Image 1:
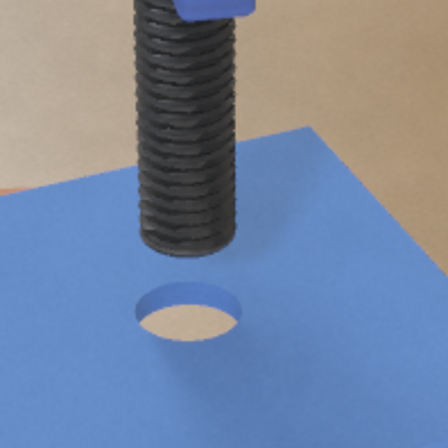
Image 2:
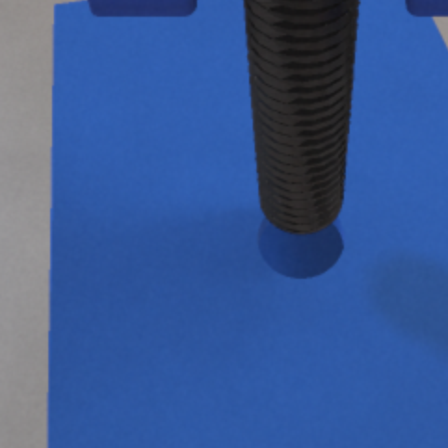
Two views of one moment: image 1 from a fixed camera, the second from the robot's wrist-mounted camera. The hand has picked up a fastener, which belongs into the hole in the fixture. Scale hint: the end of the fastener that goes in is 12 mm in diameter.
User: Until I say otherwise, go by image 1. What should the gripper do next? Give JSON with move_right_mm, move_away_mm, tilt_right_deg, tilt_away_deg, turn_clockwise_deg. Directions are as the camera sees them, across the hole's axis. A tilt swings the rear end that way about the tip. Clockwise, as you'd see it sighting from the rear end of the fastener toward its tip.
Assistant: {"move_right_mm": 0.0, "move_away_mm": -0.1, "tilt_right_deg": 0, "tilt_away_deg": 0, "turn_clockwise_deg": 0}
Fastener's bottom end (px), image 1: (187, 233)
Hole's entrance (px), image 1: (188, 310)
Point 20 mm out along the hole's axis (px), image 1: (186, 169)
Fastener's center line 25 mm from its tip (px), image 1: (184, 50)
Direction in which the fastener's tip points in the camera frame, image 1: [0.05, 0.86, 0.51]
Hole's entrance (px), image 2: (301, 237)
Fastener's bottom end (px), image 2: (301, 198)
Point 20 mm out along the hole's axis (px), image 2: (300, 160)
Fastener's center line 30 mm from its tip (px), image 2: (301, 52)
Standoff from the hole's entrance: 11 mm
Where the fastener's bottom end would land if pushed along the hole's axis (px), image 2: (301, 237)
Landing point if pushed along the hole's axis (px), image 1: (188, 310)
